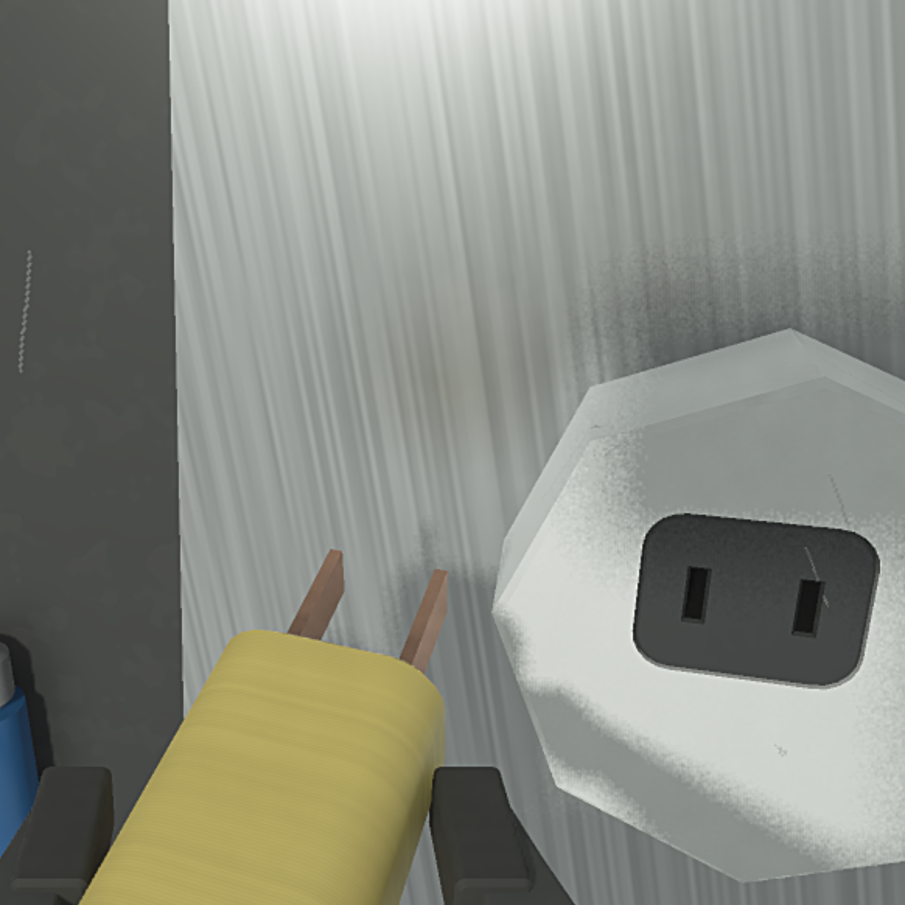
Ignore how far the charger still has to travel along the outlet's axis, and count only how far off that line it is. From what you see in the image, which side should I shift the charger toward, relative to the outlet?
The right

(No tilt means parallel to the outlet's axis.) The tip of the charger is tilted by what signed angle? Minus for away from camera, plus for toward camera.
+15°

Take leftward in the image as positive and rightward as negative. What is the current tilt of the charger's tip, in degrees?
-8°

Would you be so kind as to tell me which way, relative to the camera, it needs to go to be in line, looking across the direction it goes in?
Away from the camera

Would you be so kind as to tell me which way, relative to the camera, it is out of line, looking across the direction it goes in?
Toward the camera
